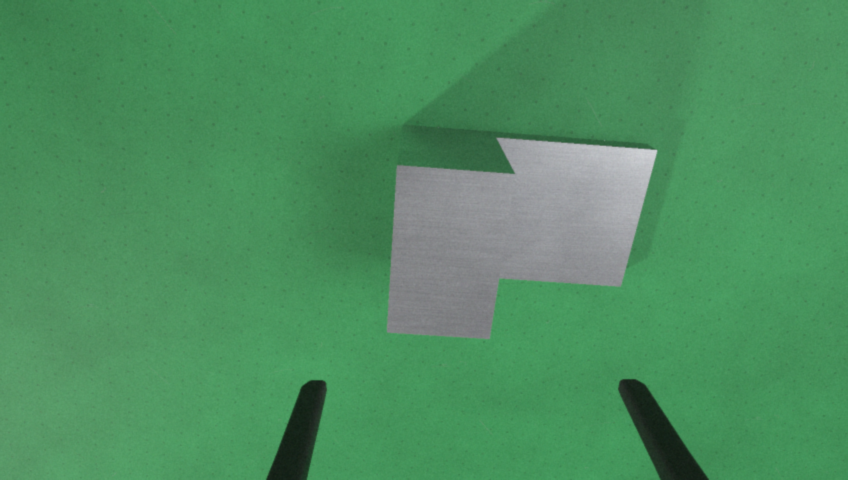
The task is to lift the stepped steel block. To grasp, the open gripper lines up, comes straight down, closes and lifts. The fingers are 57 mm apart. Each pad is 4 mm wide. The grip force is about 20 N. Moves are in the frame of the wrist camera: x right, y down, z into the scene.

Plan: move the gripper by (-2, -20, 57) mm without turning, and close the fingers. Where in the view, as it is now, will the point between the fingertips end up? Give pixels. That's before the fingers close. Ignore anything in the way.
(448, 269)

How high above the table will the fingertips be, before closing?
64 mm

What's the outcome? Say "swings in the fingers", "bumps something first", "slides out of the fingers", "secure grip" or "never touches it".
never touches it

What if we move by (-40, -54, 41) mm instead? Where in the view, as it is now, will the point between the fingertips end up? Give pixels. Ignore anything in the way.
(311, 144)

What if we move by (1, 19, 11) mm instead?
(470, 457)
